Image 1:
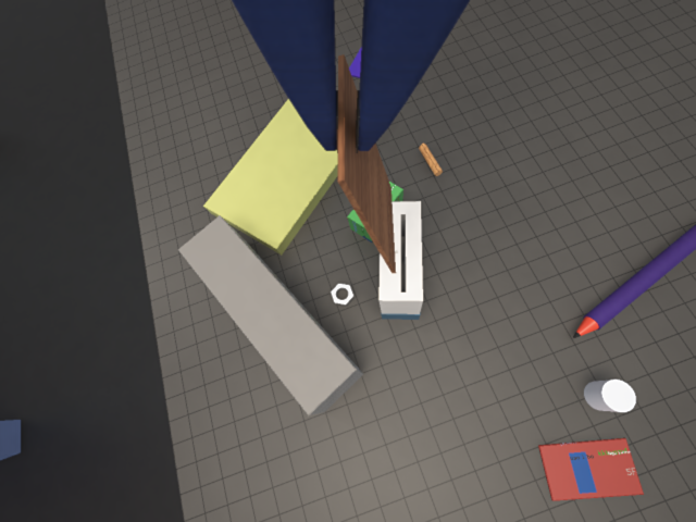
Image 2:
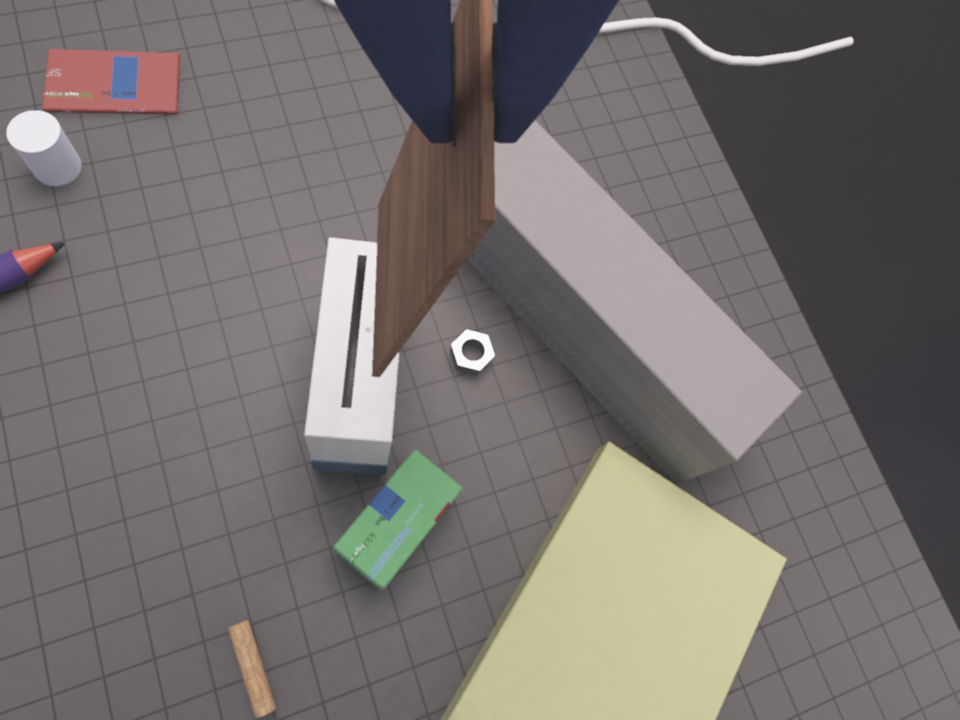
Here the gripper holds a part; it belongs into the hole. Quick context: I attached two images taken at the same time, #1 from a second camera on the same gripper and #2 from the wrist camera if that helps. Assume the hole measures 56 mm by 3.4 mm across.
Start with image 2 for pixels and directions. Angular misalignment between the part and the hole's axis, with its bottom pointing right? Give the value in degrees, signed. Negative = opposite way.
-10
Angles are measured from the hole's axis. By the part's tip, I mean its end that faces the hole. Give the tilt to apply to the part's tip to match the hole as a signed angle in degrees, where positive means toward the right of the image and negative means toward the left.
+10°
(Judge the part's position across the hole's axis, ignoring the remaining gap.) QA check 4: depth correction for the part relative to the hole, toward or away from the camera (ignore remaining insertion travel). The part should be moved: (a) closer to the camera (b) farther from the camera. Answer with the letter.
b
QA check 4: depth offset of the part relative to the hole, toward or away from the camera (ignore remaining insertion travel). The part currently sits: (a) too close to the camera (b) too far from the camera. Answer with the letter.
a
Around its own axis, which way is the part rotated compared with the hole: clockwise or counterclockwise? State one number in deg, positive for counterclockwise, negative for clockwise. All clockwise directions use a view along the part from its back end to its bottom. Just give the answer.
3
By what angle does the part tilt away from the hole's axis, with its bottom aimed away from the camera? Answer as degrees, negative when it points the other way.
1
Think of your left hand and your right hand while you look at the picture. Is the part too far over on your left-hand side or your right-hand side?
It's too far over on the right-hand side.
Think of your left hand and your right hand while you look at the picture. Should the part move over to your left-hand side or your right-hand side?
It should move over to the left-hand side.
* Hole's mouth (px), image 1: (403, 251)
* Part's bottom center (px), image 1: (391, 228)
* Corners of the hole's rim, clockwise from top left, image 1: (400, 214), (405, 214), (406, 292), (400, 292)
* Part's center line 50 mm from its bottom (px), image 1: (371, 183)
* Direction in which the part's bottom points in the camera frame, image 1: [0.29, 0.34, 0.90]
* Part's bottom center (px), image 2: (378, 288)
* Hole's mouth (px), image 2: (354, 328)
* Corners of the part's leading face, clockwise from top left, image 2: (378, 204), (385, 205), (379, 377), (371, 377)
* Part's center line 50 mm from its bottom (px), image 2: (421, 206)
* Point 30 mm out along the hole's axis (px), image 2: (354, 293)
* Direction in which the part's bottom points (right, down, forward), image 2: [-0.31, 0.29, 0.90]
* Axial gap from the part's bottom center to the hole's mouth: 0.0363 m
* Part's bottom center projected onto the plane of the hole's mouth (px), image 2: (375, 331)
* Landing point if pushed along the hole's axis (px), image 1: (392, 251)
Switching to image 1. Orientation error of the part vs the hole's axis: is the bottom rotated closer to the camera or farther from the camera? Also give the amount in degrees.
0°
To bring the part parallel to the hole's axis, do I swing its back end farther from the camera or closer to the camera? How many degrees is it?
0°
